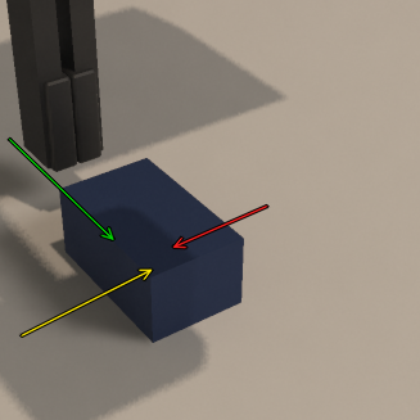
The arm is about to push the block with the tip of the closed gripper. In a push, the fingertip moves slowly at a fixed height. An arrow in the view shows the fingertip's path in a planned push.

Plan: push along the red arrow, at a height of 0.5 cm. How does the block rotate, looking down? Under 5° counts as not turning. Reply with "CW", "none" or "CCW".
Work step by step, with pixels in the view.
The push goes from (266, 206) to (174, 246).
In the view, it goes mostly left.
The center of mass is at (149, 245). Projected to the push's height, it's at (150, 256).
The push's line passes through the center of mass.
Pushing left, through the center of mass, slides it with almost no turn.
Answer: none
